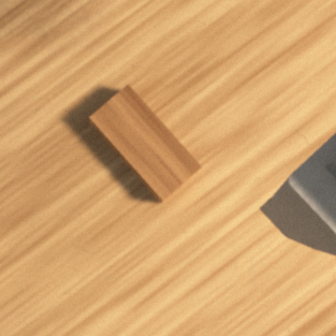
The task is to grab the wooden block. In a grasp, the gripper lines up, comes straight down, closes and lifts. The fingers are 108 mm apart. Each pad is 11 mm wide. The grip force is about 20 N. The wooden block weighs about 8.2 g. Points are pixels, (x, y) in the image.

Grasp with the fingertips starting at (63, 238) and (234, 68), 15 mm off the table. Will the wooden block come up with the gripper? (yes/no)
no
